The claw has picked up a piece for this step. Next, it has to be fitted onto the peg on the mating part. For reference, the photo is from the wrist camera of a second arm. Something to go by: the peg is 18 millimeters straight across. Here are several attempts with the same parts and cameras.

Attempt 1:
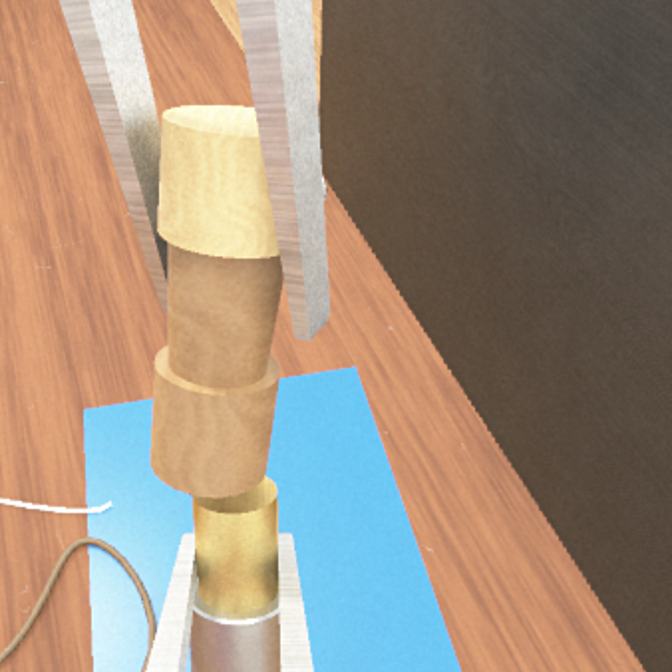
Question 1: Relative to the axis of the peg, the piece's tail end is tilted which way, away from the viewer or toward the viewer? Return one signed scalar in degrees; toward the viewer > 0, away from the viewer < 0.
6
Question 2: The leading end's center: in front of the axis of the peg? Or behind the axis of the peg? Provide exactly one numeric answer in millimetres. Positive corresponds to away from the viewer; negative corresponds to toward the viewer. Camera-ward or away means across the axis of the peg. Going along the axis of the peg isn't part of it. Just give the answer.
1
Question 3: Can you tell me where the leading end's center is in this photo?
[208, 463]

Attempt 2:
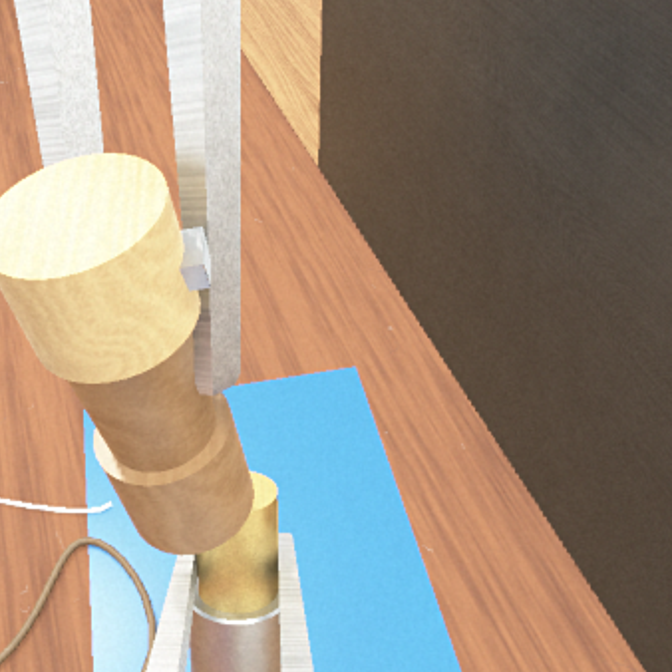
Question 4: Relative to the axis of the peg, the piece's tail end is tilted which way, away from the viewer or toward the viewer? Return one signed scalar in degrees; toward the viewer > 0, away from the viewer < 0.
25
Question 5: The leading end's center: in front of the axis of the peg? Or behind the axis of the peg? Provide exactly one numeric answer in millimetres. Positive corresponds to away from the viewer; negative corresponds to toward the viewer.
-12
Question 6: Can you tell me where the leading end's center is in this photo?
[192, 500]

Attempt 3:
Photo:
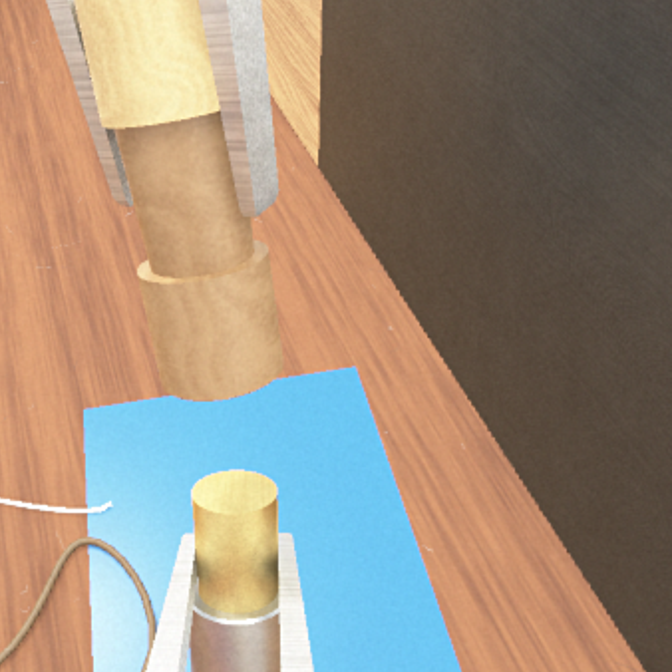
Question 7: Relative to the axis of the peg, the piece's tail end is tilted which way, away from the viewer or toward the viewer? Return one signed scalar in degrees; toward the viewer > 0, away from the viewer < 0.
3
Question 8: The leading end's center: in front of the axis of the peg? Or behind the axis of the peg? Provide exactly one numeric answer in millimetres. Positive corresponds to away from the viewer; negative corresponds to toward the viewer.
1
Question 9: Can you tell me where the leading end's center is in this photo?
[222, 372]

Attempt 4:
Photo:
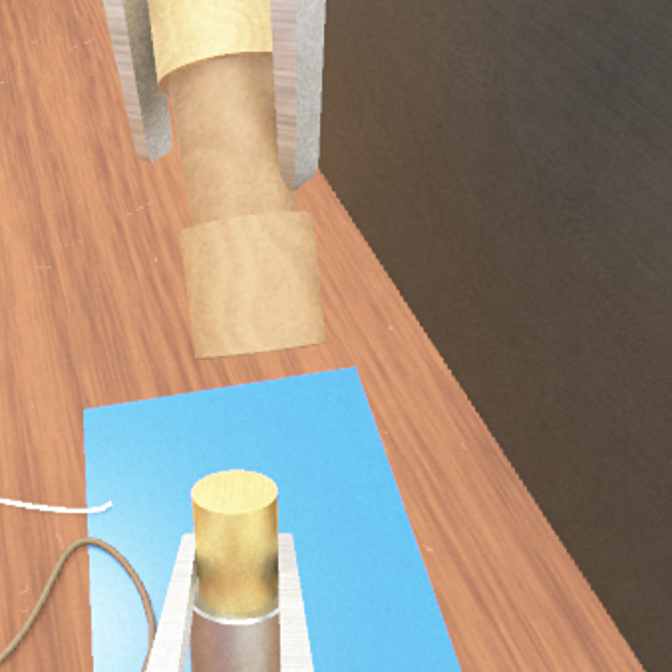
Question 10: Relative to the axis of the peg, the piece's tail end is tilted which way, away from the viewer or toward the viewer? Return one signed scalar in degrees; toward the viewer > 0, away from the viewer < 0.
-18
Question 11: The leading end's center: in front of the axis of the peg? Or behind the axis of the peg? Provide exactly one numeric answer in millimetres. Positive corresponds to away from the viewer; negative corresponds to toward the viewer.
-4
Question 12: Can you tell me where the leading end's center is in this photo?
[260, 350]

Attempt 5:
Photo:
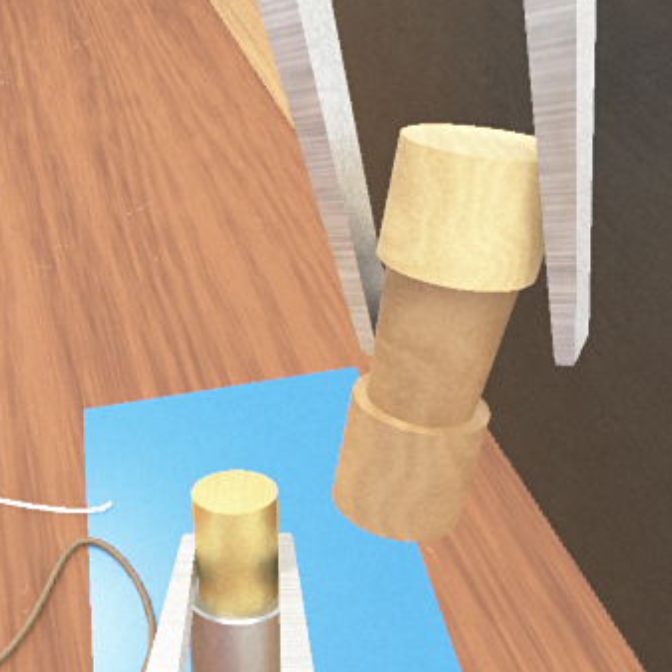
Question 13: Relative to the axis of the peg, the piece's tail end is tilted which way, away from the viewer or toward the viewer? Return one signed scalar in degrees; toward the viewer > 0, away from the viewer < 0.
5
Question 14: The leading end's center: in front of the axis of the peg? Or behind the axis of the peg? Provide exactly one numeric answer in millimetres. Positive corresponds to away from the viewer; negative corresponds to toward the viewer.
-7
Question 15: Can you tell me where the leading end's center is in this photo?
[394, 503]

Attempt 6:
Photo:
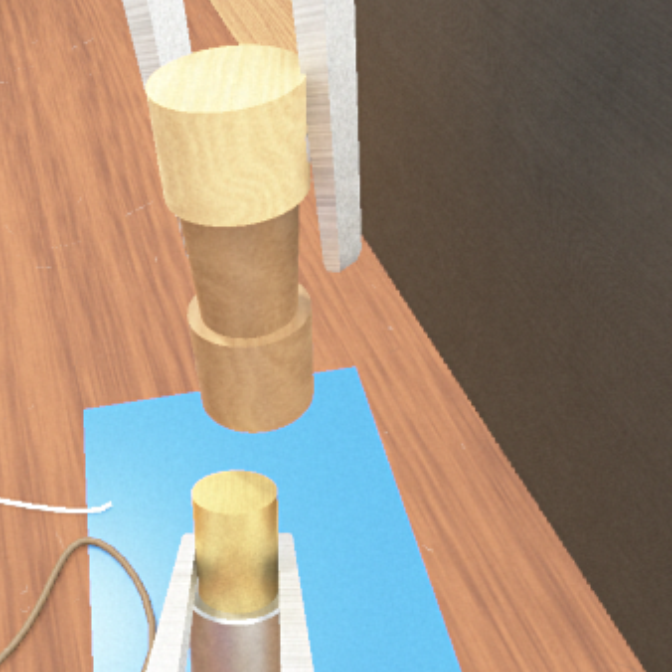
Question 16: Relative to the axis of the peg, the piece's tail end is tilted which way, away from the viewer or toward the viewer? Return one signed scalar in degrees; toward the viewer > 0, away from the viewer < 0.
19
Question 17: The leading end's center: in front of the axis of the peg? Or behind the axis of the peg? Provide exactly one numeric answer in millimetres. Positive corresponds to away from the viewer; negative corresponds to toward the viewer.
14
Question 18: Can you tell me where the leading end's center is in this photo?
[257, 393]

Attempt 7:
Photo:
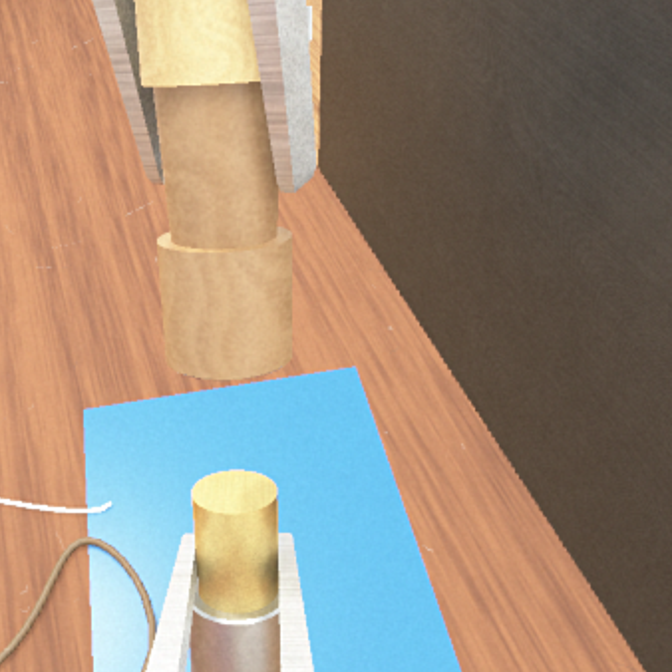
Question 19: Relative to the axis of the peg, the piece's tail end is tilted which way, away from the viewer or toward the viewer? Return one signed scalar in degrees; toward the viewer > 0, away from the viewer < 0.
0
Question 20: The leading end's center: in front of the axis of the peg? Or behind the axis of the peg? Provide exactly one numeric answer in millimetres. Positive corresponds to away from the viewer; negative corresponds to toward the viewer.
0
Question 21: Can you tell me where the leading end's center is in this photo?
[228, 357]

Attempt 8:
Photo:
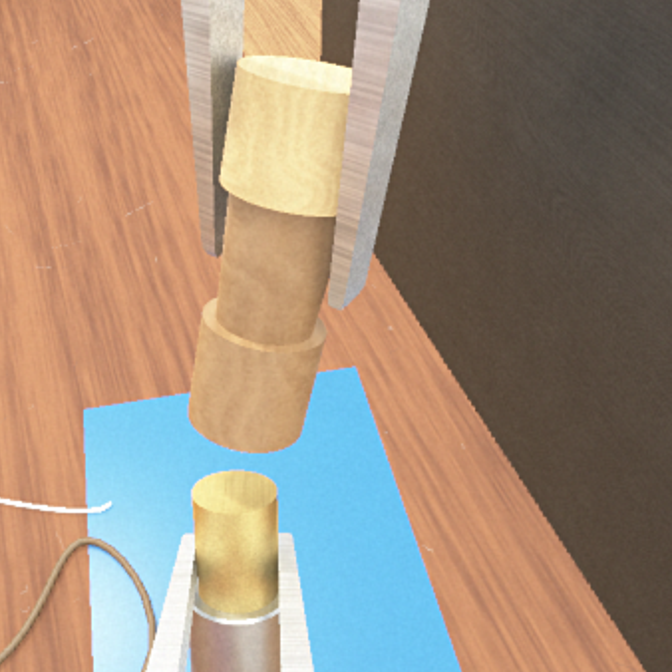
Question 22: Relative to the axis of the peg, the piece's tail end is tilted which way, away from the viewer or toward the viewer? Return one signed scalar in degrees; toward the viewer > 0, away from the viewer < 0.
9
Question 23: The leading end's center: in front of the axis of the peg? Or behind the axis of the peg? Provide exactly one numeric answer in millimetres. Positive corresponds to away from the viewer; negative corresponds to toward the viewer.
7
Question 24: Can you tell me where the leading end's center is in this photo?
[244, 419]
